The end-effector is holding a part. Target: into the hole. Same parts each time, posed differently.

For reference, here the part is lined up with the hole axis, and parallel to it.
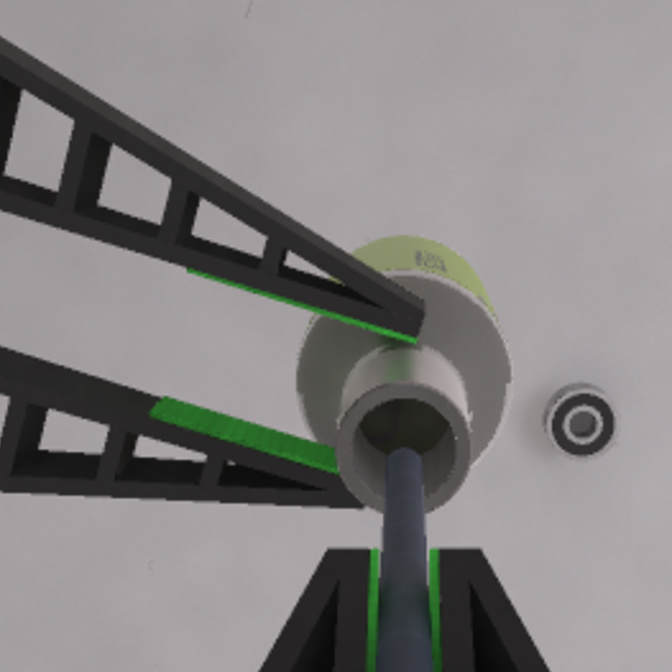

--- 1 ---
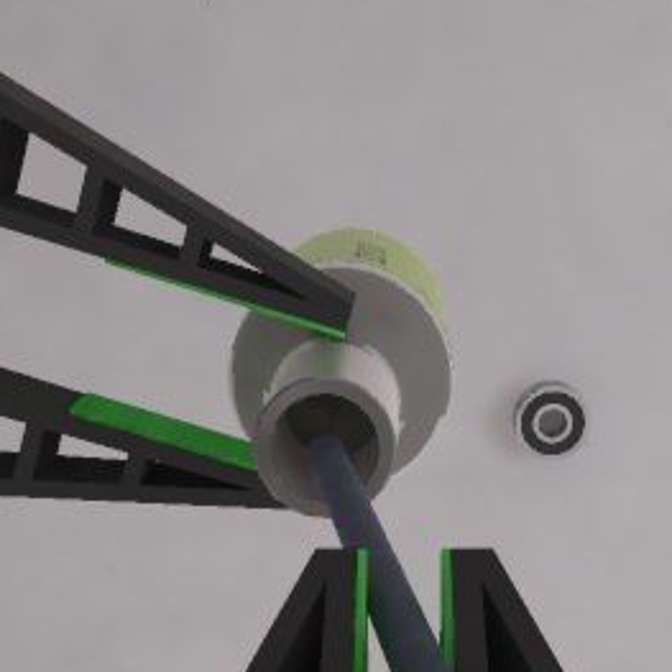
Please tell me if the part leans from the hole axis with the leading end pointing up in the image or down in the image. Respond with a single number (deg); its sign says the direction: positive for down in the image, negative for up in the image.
-2

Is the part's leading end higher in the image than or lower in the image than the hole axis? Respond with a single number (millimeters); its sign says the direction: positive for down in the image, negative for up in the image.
0

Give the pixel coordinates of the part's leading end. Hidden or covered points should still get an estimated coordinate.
(325, 452)

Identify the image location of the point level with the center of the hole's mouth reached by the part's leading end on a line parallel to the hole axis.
(325, 451)

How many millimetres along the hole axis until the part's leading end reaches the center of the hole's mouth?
Hard to tell when looking along the axis: roughly 0 to 10 mm. A side view would help.

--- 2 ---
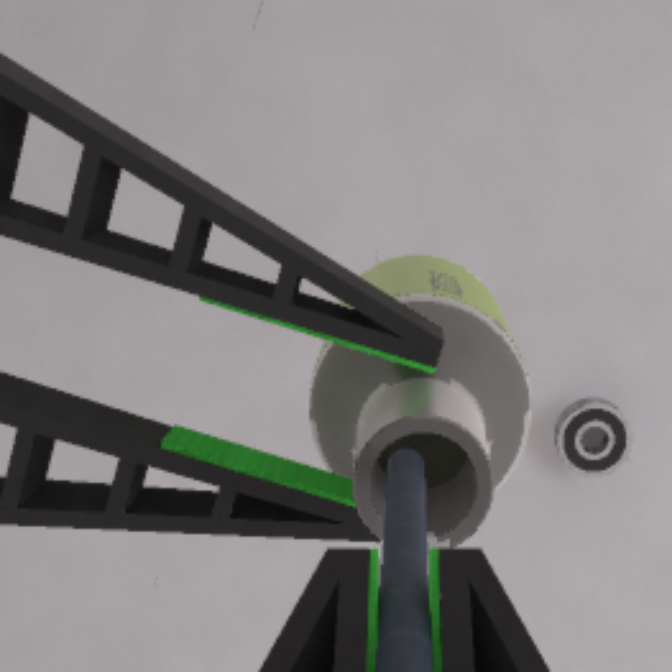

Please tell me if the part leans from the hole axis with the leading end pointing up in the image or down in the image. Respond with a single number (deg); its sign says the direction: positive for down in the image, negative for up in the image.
0

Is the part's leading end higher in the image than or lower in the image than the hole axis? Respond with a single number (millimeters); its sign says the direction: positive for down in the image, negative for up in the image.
-3

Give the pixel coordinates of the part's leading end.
(405, 466)

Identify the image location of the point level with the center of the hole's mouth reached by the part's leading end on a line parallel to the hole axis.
(405, 463)

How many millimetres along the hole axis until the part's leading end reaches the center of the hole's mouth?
Hard to tell when looking along the axis: roughly 0 to 11 mm. A side view would help.

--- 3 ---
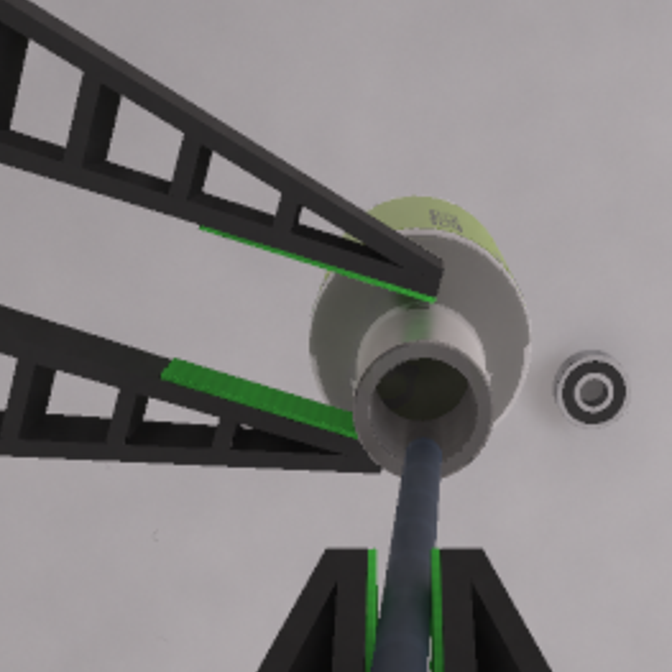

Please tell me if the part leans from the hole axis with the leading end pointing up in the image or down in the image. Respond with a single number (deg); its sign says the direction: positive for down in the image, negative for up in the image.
0

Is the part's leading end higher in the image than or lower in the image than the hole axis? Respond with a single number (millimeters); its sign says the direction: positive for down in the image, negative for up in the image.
5

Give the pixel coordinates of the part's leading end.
(423, 455)

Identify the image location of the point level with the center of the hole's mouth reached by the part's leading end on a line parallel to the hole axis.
(422, 446)

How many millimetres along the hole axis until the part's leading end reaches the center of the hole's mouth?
Hard to tell when looking along the axis: roughly 0 to 15 mm. A side view would help.

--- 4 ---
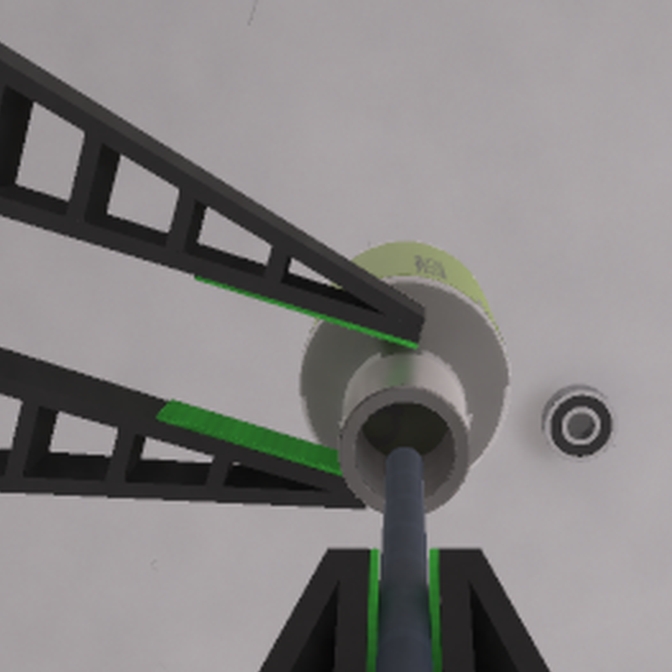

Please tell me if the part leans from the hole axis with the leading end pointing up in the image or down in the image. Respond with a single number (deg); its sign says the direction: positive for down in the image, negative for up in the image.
0

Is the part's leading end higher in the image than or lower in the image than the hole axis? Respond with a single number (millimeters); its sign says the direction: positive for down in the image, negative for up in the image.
-2

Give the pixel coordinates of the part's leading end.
(404, 464)

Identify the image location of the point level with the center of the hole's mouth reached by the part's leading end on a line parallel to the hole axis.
(404, 439)

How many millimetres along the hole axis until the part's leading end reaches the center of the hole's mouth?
Hard to tell when looking along the axis: roughly 2 to 26 mm. A side view would help.

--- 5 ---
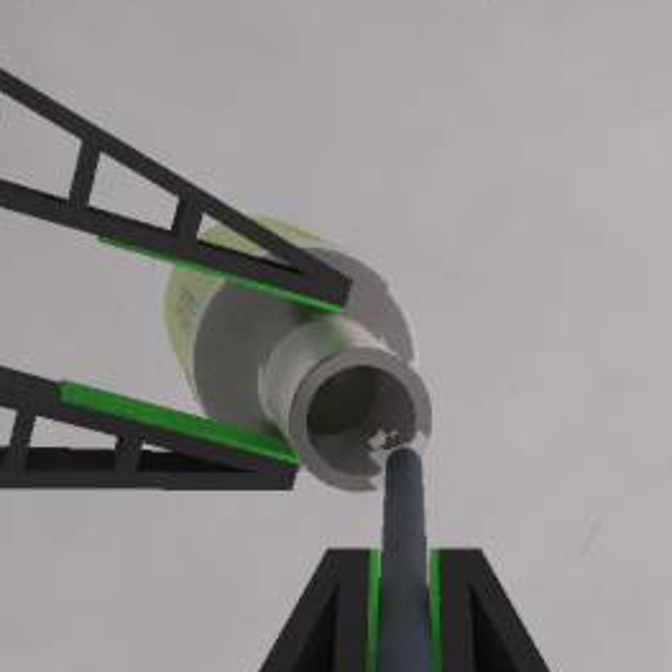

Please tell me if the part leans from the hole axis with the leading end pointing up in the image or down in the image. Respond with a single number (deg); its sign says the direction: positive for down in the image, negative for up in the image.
-1

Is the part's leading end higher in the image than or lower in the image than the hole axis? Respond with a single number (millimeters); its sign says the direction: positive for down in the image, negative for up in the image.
6

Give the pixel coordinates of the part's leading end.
(404, 465)

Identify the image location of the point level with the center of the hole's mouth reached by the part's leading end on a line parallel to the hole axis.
(403, 464)

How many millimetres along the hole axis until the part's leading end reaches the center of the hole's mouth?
Hard to tell when looking along the axis: roughly 0 to 9 mm. A side view would help.

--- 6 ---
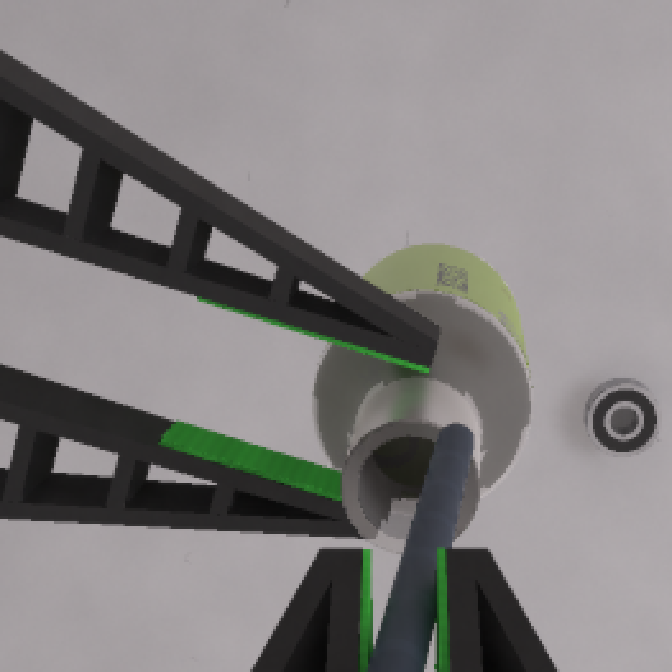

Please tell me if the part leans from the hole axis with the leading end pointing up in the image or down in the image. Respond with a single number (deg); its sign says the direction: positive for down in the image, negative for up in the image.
-2

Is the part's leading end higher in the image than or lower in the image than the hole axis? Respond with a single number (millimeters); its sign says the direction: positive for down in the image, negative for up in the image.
-8

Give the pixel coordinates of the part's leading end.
(456, 441)

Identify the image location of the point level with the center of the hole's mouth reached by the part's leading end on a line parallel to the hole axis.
(456, 433)

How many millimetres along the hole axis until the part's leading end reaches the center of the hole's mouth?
Hard to tell when looking along the axis: roughly 0 to 14 mm. A side view would help.
